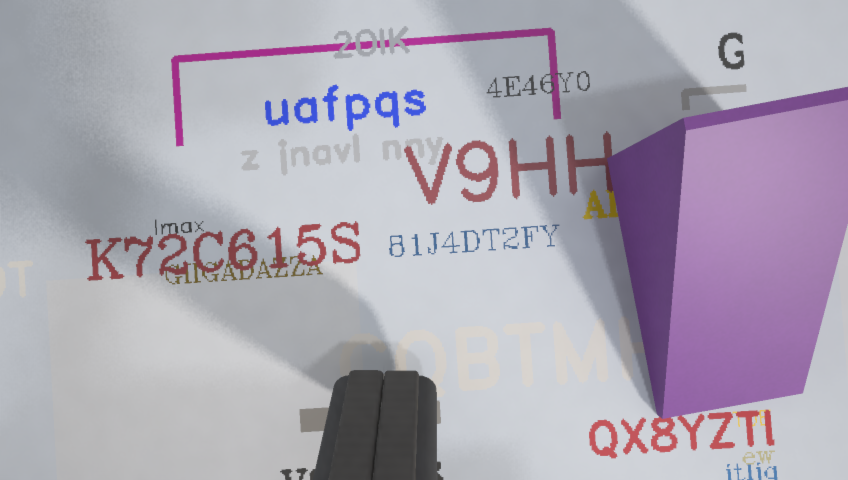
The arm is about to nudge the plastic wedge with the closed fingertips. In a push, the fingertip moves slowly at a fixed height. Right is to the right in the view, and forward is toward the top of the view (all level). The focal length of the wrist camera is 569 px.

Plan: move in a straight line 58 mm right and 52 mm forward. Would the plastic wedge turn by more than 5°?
Yes.
